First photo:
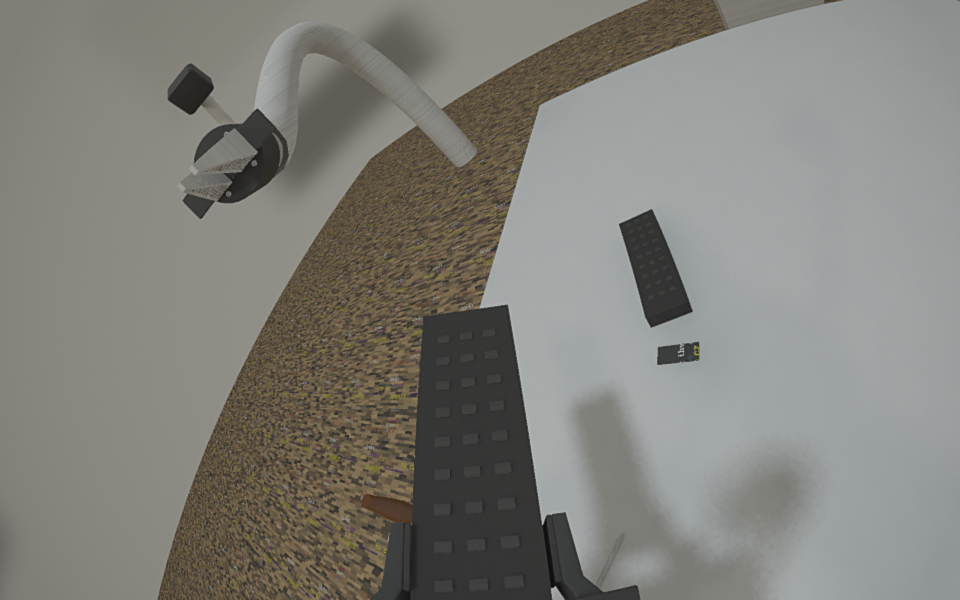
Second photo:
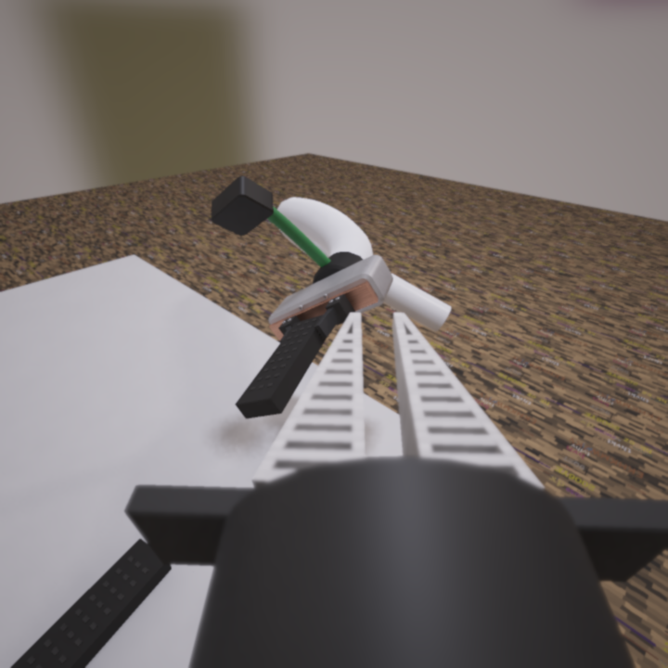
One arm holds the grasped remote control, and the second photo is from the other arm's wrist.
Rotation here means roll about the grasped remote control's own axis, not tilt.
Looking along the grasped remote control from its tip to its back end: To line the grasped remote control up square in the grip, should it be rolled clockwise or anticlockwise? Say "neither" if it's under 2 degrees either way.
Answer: anticlockwise
